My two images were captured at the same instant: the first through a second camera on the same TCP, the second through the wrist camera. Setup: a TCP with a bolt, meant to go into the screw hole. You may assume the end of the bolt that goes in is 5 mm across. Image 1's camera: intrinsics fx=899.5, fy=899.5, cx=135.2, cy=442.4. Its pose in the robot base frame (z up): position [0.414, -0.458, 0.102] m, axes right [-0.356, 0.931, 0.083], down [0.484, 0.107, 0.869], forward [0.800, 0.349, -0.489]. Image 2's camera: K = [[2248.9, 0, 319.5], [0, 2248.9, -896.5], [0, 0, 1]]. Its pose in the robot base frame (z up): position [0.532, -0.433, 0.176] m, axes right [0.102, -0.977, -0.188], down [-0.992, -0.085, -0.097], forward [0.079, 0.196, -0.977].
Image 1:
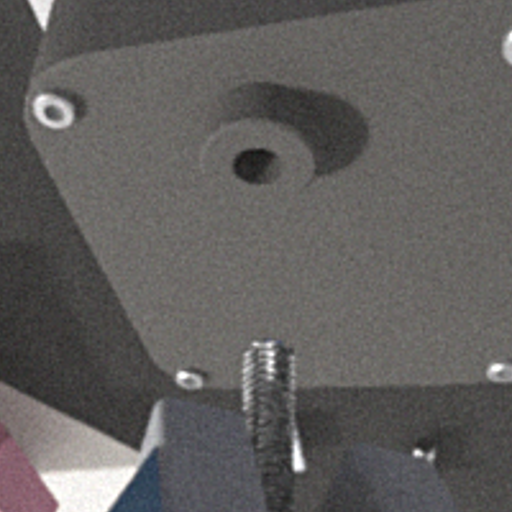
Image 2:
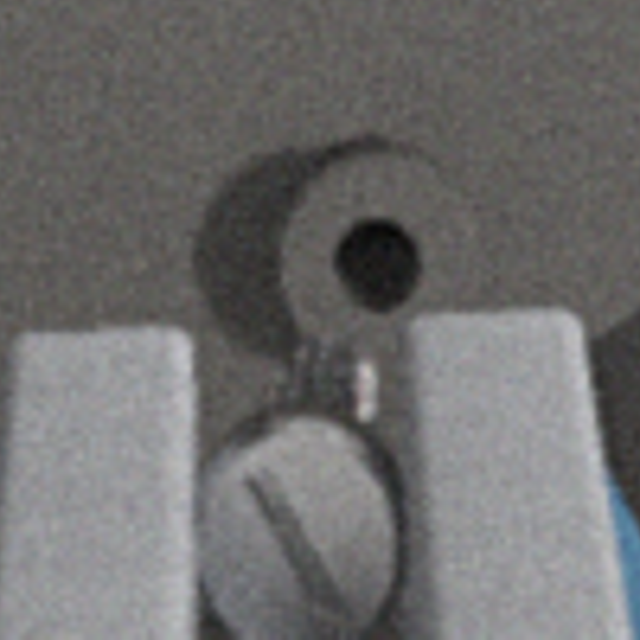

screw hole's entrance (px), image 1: [257, 166]
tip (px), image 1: [269, 350]
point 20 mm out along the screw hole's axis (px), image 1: [238, 323]
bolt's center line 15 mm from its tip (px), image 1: [267, 496]
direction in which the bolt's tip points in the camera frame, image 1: [0.07, -0.92, 0.38]
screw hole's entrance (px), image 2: [377, 265]
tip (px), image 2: [331, 386]
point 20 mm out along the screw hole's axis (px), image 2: [394, 366]
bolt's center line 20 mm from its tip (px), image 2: [301, 520]
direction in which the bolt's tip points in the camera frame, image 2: [0.07, 0.25, 0.96]
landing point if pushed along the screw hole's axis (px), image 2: [322, 270]
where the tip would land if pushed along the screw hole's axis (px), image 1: [288, 174]

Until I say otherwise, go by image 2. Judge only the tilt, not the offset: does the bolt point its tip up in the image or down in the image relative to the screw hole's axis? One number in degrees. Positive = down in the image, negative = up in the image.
1.4

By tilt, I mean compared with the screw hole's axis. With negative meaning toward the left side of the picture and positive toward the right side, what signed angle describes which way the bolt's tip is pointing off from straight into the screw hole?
+5.3°

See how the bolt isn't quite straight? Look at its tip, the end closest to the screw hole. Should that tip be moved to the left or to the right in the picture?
Left

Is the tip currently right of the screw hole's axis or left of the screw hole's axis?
left
